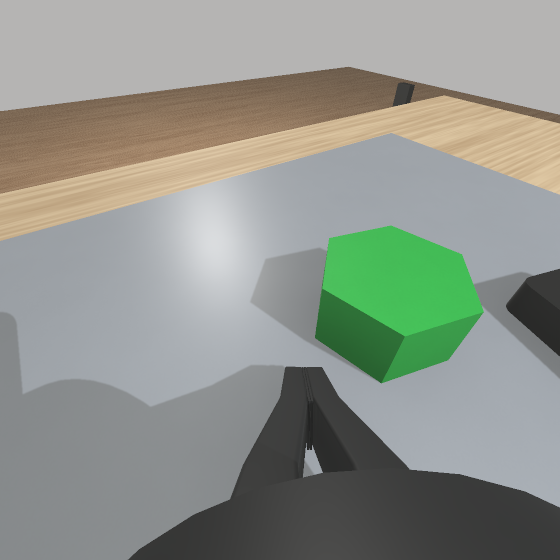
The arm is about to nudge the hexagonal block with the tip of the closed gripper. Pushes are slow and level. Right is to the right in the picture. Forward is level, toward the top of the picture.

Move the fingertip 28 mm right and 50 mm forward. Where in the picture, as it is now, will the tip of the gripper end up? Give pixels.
[352, 293]

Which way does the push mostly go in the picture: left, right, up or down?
up

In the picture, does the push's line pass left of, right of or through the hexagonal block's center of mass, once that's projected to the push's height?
Left of it

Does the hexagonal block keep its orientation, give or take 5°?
No.

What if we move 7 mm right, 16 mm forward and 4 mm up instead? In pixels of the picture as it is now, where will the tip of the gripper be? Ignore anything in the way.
[318, 345]
